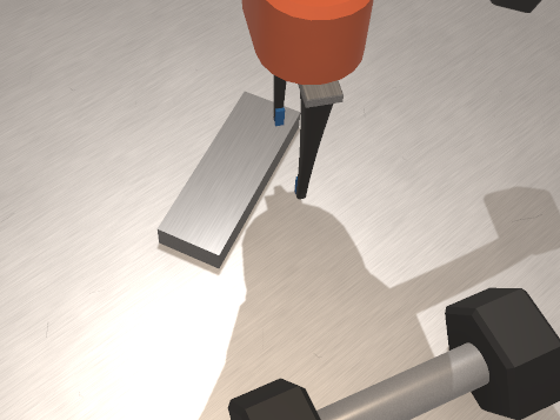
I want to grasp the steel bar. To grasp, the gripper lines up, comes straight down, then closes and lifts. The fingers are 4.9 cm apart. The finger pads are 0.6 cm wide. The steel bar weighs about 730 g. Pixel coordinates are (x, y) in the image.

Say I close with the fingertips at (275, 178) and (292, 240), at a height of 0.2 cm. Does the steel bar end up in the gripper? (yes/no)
no
